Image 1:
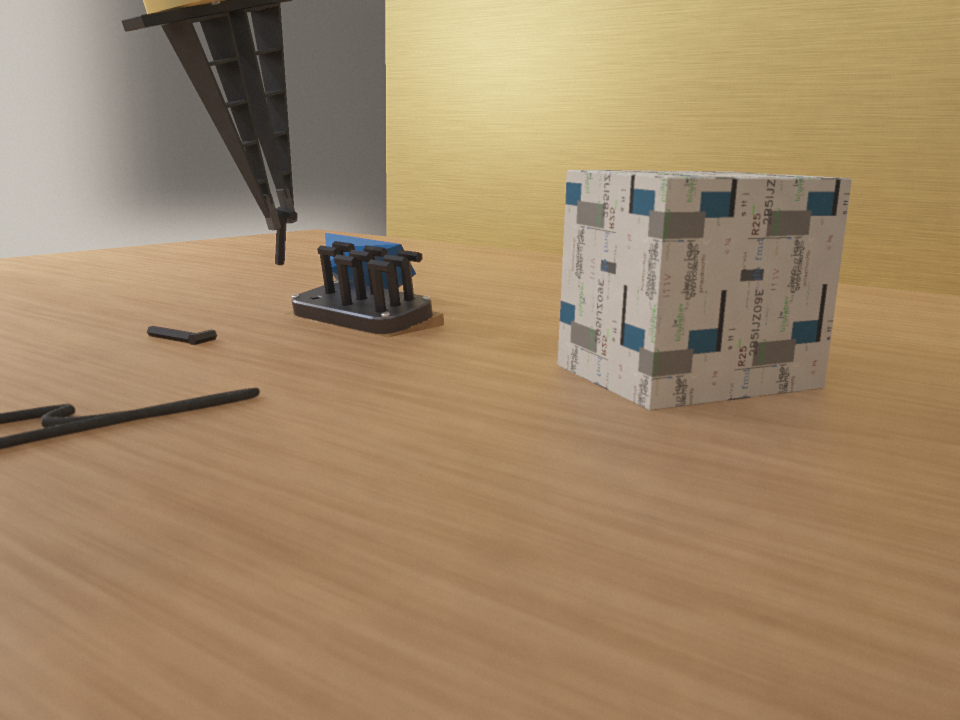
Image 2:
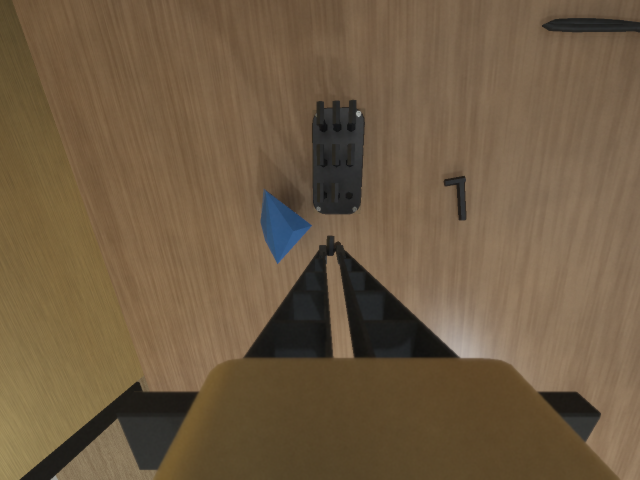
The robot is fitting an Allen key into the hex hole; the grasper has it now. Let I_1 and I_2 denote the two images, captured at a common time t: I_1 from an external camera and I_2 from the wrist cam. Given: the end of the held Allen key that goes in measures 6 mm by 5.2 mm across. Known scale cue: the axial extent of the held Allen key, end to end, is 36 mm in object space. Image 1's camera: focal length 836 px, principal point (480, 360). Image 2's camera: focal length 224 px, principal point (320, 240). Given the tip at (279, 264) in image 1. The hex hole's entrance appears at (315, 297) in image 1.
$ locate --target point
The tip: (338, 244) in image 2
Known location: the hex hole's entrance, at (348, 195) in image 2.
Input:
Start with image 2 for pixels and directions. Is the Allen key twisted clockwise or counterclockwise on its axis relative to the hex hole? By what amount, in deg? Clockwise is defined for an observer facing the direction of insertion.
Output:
Can't tell exactly from this view: somewhere between 24 degrees clockwise and 10 degrees counterclockwise. I'd look again from closer, or from another side.
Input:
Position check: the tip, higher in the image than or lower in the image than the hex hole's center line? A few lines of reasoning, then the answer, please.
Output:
Tip at (338, 244), hex hole at (348, 195)
Gap along the axis ≈ 13.7 mm
Pushed straight in, it lands at (338, 240)
Its miss has a component of 44.8 px toward the bottom of the picture
Scale that way ≈ 1.07 px/mm
Offset = 44.8 / 1.07 = 41.9 mm
=> Lower
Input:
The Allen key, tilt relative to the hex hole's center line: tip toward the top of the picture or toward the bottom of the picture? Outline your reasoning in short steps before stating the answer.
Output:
Tip at (338, 244)
30 mm back along its center line: (331, 250)
If it were straight, that would be at (337, 256)
The difference has a component of 4.9 px toward the top of the picture
At about 1.23 px/mm, that's 4.9 / 1.23 = 4.0 mm
Its tail end leans asin(4.0 / 30) = 8° that way, so its tip points toward the bottom of the picture
=> Down
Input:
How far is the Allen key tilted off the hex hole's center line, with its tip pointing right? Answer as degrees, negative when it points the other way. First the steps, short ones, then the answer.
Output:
Tip at (338, 244)
30 mm back along its center line: (331, 250)
If it were straight, that would be at (337, 256)
The difference has a component of 6.2 px left
At about 1.31 px/mm, that's 6.2 / 1.31 = 4.7 mm
Its tail end leans asin(4.7 / 30) = 9° that way, so its tip points right
=> 9
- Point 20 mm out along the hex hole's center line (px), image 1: (310, 265)
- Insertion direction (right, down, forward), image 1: [0.08, 0.93, 0.36]
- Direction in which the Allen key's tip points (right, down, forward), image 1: [-0.13, 0.94, 0.33]
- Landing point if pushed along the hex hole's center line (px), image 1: (283, 285)
